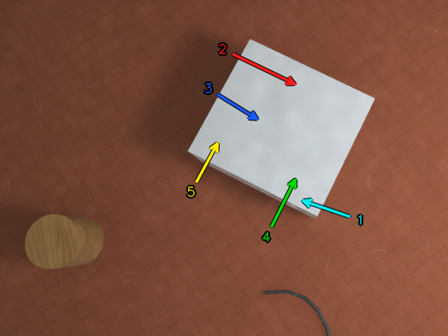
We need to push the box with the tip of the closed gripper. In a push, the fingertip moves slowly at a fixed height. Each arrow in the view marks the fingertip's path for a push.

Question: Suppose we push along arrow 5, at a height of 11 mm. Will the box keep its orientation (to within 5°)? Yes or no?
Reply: No
